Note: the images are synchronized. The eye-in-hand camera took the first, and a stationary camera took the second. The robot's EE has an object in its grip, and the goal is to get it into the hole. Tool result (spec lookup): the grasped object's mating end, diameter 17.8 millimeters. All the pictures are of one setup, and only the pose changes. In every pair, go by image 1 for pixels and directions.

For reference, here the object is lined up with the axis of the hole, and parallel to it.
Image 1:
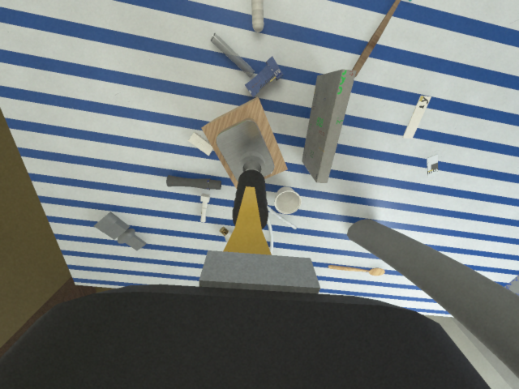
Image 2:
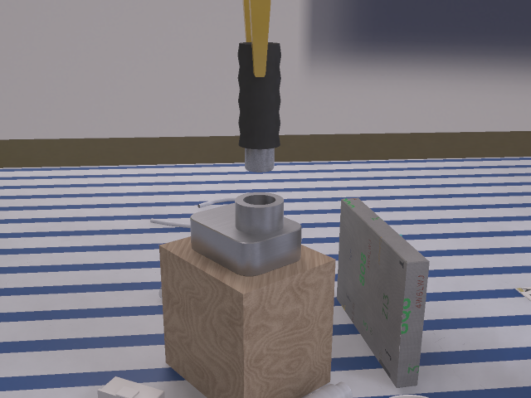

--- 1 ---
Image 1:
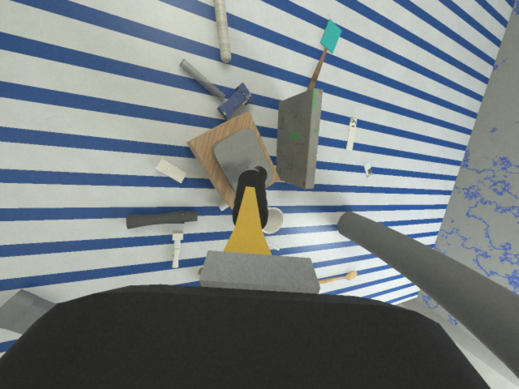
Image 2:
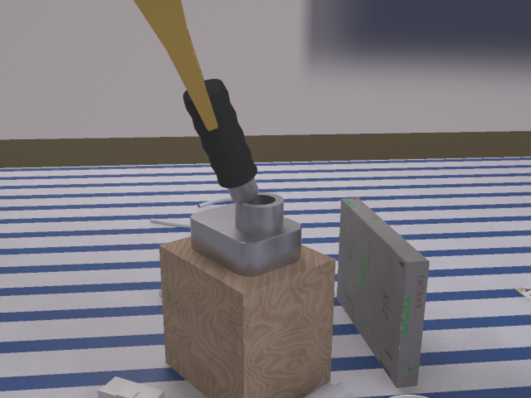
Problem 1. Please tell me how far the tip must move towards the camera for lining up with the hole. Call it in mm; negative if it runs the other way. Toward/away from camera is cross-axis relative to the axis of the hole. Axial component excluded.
-8.2

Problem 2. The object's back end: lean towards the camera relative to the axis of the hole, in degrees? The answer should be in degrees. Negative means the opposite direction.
14
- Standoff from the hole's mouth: 3.7 mm
